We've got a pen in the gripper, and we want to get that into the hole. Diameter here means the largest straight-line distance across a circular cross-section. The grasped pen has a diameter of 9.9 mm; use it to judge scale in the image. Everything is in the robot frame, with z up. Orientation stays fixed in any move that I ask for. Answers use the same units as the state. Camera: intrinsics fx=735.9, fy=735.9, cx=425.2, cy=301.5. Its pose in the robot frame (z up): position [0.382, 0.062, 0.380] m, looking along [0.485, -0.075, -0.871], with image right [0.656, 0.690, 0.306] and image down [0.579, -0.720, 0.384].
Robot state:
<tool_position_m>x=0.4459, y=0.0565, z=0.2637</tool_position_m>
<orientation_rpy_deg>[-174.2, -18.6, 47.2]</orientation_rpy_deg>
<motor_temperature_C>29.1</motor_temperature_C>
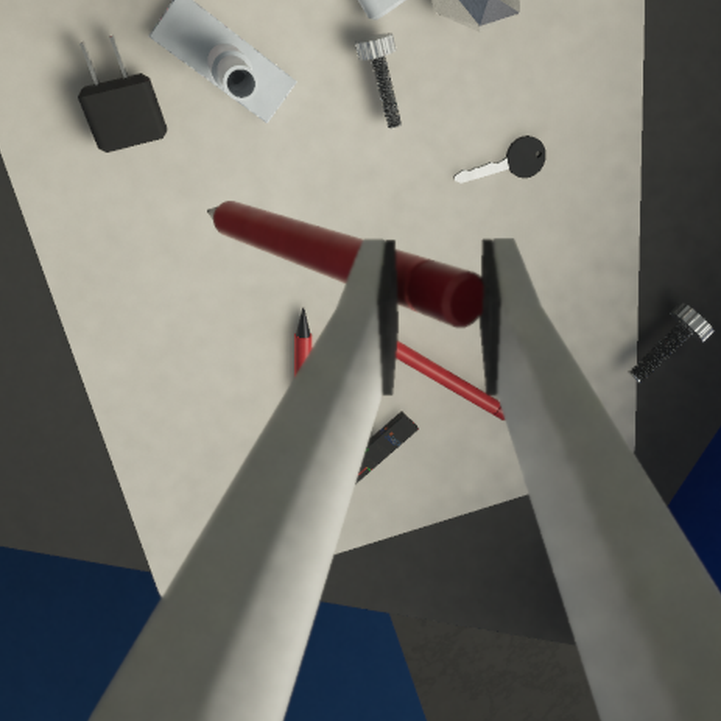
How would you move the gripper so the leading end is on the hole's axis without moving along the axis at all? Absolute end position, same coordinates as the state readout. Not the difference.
x=0.4398, y=0.0878, z=0.2637
